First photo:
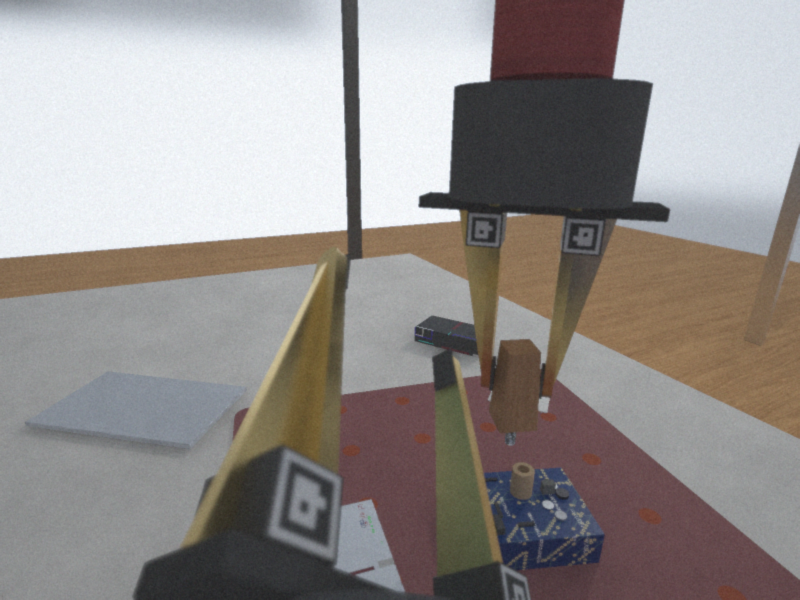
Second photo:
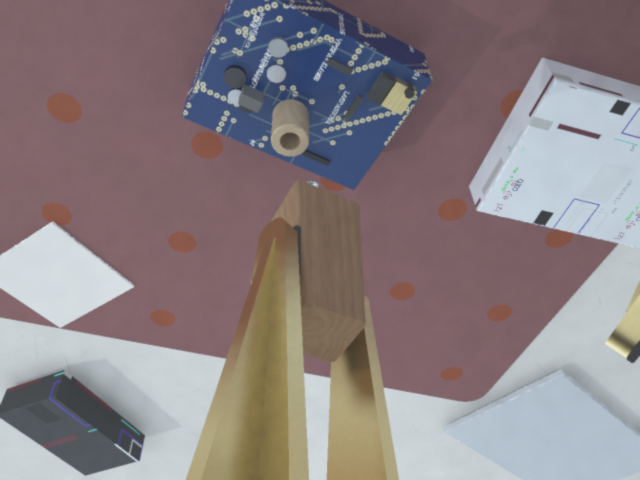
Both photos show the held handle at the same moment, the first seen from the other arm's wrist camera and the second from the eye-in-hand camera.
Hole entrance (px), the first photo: (523, 469)
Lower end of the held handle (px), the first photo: (509, 442)
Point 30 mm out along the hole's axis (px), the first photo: (528, 425)
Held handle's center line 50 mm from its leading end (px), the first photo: (518, 366)
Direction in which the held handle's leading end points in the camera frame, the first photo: [0.00, 0.93, 0.37]
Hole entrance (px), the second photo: (290, 141)
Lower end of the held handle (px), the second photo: (310, 187)
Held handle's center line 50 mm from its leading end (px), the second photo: (318, 300)
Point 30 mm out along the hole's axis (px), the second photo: (288, 196)
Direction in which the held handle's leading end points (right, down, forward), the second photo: [-0.05, -0.66, 0.75]
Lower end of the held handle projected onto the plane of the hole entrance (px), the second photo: (310, 157)
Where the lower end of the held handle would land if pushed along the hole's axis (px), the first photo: (507, 467)
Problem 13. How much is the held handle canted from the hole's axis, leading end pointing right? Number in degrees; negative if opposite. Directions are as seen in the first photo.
0
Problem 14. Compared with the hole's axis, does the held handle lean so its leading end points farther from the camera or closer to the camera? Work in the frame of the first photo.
Farther
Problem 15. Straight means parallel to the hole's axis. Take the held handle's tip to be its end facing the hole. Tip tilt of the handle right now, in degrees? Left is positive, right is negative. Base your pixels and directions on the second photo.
+2°
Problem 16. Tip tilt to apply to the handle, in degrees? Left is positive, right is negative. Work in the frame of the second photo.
-2°
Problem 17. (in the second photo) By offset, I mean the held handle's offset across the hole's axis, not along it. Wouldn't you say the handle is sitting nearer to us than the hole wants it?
No
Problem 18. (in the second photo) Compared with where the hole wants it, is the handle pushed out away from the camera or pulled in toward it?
Pushed out
